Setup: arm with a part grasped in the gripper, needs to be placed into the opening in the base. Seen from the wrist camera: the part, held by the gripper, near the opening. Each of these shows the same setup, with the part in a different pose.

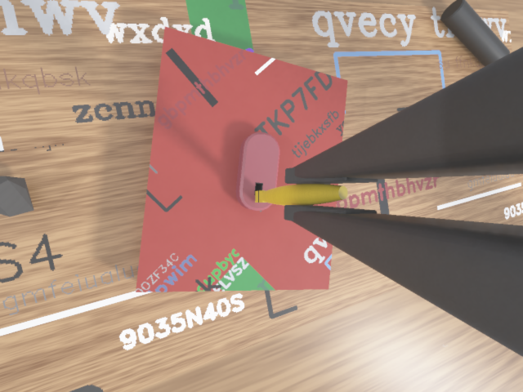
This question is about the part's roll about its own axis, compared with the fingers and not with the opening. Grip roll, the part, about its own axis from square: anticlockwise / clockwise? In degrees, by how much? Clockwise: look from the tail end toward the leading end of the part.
0 deg

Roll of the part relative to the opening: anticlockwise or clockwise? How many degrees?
Anticlockwise, 5 deg

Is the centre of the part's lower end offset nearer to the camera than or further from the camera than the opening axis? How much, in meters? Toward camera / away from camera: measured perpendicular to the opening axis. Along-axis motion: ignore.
Nearer, 0.001 m

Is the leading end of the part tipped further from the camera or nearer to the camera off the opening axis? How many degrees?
Nearer, 6 deg

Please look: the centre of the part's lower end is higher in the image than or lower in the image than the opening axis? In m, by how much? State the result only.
Lower, 0.004 m

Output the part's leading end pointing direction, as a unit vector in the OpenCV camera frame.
[-0.45, 0.03, 0.89]

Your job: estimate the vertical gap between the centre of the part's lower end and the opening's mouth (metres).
0.000 m

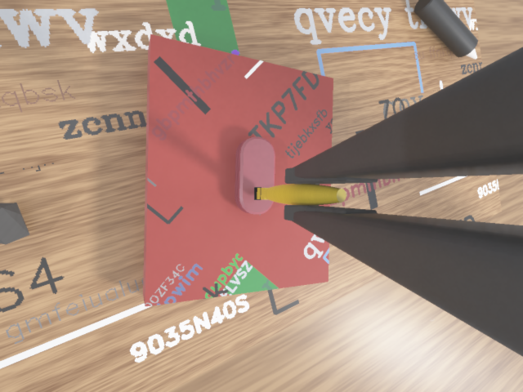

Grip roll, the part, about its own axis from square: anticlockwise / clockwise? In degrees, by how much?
0 deg

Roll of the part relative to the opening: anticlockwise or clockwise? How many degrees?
0 deg

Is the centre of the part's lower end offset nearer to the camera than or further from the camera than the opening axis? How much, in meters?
0.000 m

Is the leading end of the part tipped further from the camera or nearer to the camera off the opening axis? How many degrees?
0 deg

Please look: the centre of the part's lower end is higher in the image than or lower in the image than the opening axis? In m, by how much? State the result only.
0.000 m

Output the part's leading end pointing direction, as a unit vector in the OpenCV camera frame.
[-0.43, -0.02, 0.90]

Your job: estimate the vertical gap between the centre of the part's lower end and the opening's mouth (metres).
0.003 m

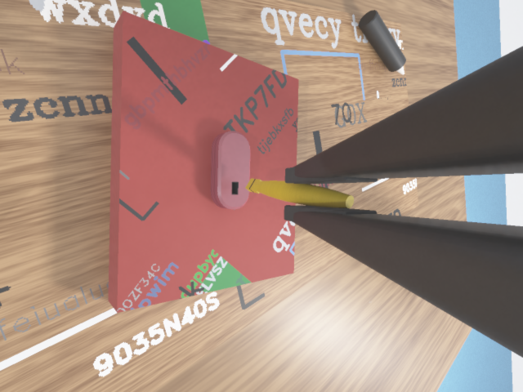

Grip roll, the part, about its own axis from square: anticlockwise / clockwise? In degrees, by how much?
Clockwise, 31 deg

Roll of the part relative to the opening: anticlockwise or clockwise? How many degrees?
Clockwise, 31 deg

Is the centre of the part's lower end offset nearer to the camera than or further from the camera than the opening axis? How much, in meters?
Further, 0.004 m

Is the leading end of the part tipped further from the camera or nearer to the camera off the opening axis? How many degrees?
Further, 5 deg

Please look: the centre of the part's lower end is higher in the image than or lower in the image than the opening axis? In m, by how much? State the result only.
Higher, 0.002 m

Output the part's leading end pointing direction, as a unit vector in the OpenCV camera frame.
[-0.56, -0.12, 0.82]

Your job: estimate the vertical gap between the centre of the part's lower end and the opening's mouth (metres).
0.009 m

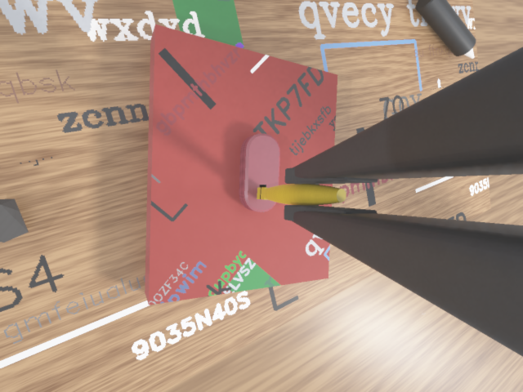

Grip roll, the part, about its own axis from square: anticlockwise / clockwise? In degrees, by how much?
Clockwise, 3 deg

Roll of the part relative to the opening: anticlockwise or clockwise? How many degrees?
Clockwise, 3 deg

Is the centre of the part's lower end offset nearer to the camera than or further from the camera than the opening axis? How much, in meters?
Nearer, 0.002 m

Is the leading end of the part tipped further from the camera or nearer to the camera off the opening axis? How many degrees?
Further, 2 deg

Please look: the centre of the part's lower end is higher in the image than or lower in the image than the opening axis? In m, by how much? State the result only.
Lower, 0.002 m

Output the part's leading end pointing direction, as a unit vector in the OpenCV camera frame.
[-0.43, -0.02, 0.90]

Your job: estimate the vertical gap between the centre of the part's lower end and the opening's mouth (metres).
0.000 m

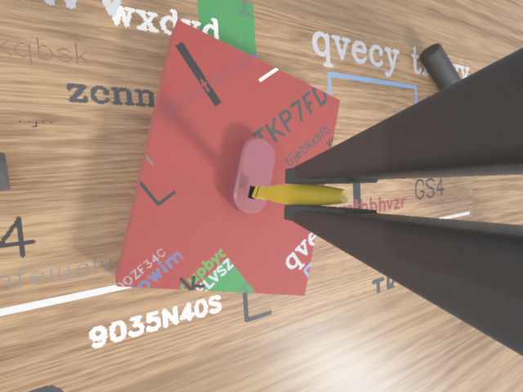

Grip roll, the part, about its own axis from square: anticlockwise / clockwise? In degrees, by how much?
Clockwise, 21 deg

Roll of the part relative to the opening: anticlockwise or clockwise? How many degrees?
Clockwise, 11 deg

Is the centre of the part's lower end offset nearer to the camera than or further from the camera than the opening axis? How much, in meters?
0.000 m

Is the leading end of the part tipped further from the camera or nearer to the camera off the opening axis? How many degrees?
0 deg

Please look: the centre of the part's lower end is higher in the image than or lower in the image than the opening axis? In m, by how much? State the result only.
0.000 m

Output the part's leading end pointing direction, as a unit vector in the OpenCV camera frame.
[-0.48, -0.03, 0.88]

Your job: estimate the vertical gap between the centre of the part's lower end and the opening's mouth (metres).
0.004 m

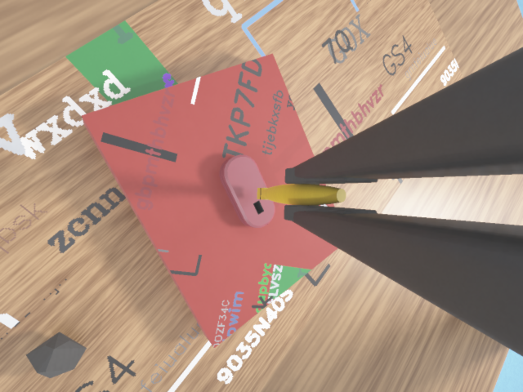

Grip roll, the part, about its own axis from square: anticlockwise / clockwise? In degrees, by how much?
0 deg

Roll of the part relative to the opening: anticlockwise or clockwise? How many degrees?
Clockwise, 28 deg

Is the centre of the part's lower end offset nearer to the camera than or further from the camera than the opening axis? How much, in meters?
Nearer, 0.002 m

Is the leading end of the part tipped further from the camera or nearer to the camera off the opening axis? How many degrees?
Further, 3 deg

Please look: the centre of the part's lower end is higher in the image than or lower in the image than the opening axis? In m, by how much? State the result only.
Higher, 0.008 m

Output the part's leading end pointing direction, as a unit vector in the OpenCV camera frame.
[-0.43, -0.02, 0.90]

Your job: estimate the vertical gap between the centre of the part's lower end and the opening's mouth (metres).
0.006 m

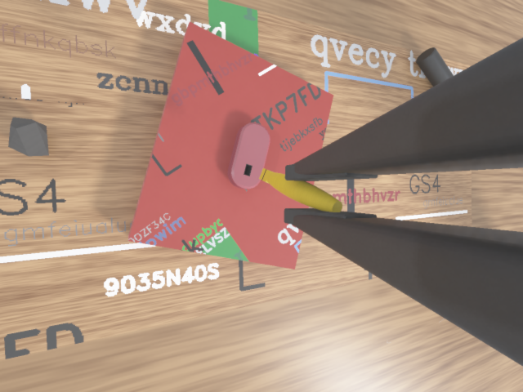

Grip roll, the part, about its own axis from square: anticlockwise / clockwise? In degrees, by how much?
Clockwise, 17 deg

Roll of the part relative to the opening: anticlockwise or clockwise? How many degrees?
Clockwise, 3 deg

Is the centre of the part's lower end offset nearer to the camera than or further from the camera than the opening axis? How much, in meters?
Nearer, 0.003 m

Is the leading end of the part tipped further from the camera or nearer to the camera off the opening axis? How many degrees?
Further, 5 deg

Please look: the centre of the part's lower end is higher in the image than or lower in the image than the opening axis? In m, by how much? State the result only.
Lower, 0.004 m

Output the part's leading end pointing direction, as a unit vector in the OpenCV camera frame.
[-0.38, -0.24, 0.90]

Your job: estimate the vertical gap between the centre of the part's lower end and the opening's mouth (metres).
0.029 m
